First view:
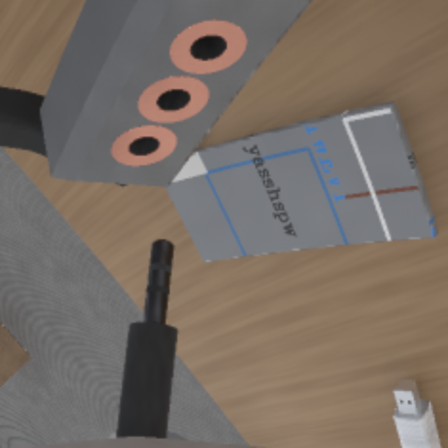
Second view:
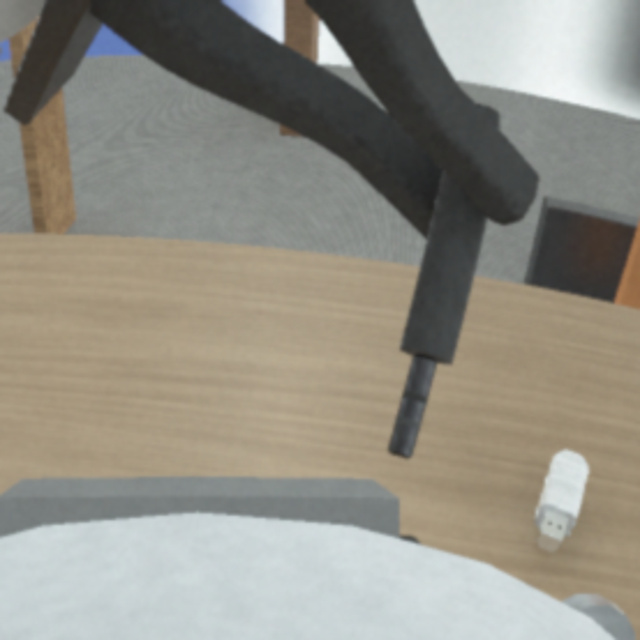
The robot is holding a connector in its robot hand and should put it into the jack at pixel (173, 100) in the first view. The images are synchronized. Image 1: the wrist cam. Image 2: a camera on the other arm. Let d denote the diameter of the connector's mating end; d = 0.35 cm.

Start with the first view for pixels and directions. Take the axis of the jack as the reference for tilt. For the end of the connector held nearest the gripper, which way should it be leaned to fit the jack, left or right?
right
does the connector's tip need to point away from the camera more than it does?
yes
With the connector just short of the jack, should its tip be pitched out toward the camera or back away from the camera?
Back away from the camera
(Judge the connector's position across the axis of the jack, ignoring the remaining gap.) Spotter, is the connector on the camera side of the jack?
No
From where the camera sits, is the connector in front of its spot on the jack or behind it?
behind
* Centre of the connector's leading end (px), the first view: (163, 242)
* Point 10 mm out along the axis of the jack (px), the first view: (192, 161)
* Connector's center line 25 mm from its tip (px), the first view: (145, 399)
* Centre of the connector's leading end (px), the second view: (398, 456)
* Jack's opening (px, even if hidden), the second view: (205, 485)
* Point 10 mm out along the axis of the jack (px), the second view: (205, 403)
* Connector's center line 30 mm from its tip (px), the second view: (453, 246)
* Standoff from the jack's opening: 5.3 mm
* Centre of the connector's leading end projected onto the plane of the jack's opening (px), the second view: (399, 496)
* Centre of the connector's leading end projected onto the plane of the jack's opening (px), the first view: (156, 213)
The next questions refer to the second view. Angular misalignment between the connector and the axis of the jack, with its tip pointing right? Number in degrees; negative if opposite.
-16
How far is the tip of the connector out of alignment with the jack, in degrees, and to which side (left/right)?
16 degrees, left
